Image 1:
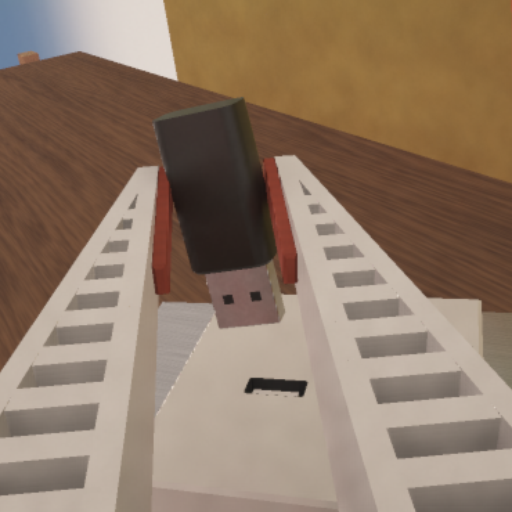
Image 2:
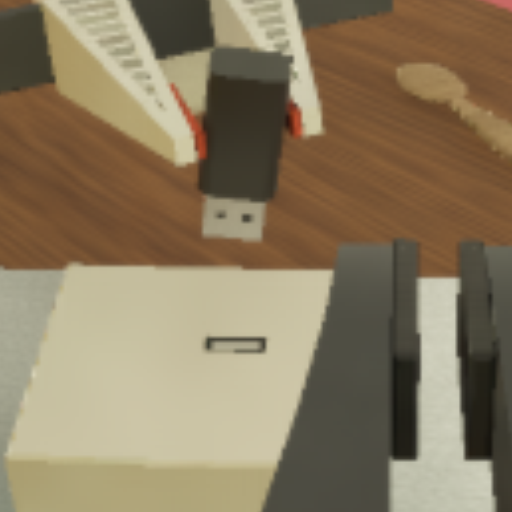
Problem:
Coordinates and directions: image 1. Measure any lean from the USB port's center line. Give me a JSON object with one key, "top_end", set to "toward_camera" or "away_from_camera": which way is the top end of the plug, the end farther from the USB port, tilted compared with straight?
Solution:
{"top_end": "away_from_camera"}
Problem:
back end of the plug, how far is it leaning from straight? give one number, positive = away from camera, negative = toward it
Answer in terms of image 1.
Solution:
+9°
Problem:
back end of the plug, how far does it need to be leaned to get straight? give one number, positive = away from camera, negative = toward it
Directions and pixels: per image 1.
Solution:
-9°
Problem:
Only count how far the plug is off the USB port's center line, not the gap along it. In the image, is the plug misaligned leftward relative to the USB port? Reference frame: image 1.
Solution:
Yes
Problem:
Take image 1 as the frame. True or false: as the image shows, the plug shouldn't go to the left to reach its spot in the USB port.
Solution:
True
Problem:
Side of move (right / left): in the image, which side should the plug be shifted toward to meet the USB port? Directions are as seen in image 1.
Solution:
Right
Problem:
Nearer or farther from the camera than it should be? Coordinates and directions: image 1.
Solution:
nearer
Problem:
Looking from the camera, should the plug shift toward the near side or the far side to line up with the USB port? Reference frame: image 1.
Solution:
Far side
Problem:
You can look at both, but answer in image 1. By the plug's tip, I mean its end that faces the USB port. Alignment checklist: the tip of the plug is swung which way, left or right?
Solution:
right
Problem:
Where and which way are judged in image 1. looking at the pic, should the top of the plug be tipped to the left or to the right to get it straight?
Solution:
right
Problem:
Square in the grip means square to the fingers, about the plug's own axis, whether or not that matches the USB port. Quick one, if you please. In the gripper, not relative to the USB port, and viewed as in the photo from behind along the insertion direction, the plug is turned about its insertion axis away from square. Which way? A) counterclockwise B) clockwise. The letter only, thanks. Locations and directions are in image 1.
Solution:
B
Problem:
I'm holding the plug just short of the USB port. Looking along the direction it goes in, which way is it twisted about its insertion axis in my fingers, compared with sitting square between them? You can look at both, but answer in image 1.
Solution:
Clockwise
